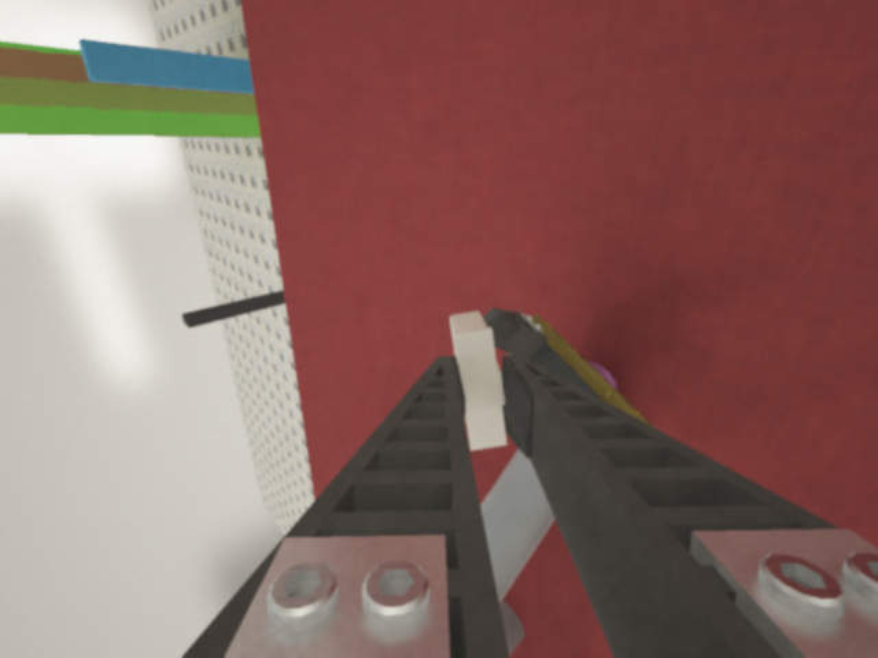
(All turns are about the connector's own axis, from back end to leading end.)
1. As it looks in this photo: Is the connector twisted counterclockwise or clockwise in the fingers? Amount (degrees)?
9° counterclockwise
